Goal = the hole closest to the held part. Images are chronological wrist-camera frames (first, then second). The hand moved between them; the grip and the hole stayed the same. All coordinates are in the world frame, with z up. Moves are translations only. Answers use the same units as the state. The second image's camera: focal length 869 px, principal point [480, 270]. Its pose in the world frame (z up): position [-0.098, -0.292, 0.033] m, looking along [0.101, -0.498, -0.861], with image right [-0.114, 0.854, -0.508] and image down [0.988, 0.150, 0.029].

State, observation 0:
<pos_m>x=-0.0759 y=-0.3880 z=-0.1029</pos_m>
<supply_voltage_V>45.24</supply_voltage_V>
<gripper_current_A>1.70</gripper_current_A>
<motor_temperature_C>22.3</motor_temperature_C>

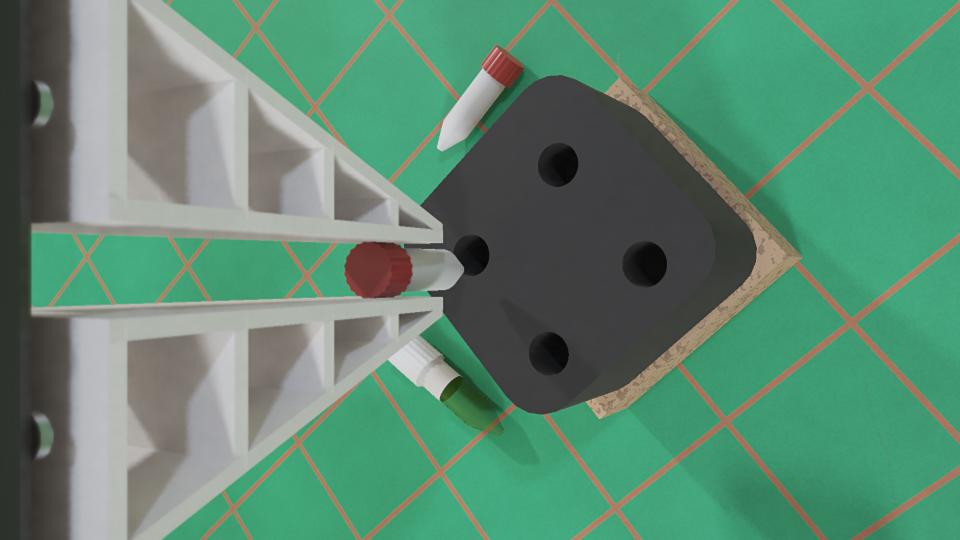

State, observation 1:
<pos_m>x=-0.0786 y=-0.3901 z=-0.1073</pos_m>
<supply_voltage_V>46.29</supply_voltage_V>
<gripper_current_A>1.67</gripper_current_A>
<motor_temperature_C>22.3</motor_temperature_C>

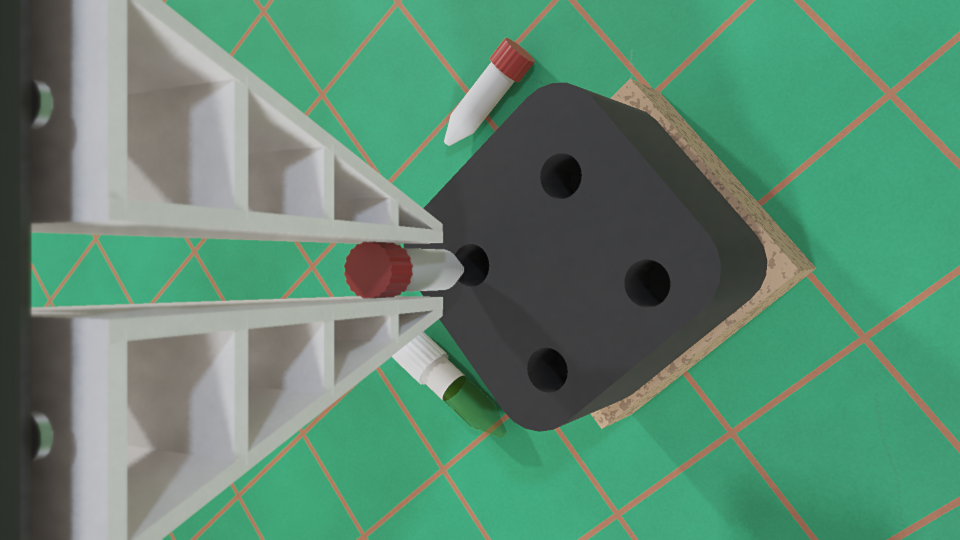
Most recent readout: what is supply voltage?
46.29 V

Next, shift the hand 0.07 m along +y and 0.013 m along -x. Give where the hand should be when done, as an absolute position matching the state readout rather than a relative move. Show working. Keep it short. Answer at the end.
Now at x=-0.0786 y=-0.3901 z=-0.1073
Move by x=-0.0130 y=0.0700 z=0.0000
x: -0.0786 - 0.0130 = -0.0916
y: -0.3901 + 0.0700 = -0.3201
z: -0.1073 + 0.0000 = -0.1073
So: x=-0.0916 y=-0.3201 z=-0.1073

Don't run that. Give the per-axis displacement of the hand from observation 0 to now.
x=-0.0027 y=-0.0021 z=-0.0044
